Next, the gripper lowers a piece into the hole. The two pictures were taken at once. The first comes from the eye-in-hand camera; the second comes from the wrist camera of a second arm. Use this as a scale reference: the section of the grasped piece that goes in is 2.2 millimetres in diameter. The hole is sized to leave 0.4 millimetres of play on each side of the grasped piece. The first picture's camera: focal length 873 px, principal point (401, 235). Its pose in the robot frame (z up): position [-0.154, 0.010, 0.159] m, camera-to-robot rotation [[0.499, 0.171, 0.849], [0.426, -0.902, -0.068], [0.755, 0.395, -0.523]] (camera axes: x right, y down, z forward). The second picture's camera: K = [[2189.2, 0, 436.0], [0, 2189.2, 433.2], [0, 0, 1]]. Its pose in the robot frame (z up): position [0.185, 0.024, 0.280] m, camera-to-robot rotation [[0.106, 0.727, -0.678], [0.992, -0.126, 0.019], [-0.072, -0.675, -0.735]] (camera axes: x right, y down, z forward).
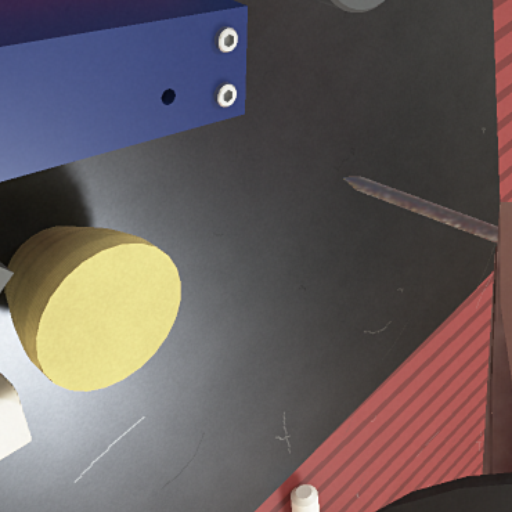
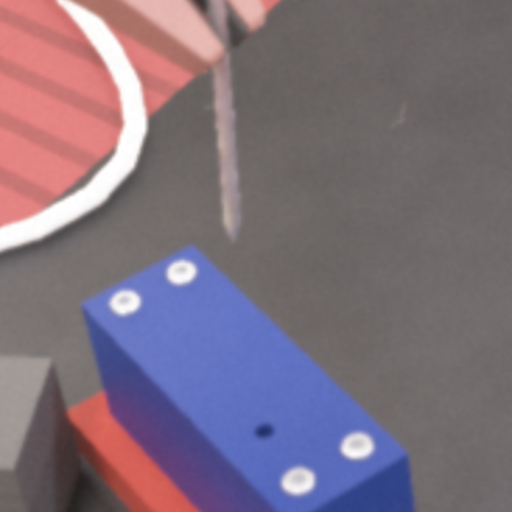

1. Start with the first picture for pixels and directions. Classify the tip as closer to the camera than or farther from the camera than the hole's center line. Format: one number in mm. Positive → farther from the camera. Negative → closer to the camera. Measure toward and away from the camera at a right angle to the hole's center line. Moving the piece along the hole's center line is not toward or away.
2

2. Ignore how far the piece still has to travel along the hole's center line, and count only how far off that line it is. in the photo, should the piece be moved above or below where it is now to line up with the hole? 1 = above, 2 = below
2

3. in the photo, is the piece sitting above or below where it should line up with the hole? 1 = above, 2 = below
1

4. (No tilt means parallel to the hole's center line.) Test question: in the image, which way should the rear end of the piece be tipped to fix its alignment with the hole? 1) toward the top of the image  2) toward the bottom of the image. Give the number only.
2

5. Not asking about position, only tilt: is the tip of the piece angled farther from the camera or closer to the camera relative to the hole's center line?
Farther

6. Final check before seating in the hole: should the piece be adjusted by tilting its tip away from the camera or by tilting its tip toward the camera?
It should be adjusted by tilting its tip 5.3° toward the camera.
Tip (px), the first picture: (343, 177)
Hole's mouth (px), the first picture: (168, 96)
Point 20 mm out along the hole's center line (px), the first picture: (241, 134)
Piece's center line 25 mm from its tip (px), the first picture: (468, 224)
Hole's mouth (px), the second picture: (264, 431)
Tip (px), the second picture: (233, 242)
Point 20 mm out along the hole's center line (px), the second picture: (246, 338)
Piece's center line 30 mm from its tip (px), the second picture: (220, 55)
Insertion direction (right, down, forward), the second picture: [0.07, 0.67, 0.73]
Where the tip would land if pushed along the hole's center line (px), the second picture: (271, 442)
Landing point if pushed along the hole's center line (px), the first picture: (180, 96)

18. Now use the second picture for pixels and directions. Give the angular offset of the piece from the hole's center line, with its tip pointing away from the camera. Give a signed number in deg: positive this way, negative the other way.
-4.7

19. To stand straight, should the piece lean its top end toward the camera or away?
toward
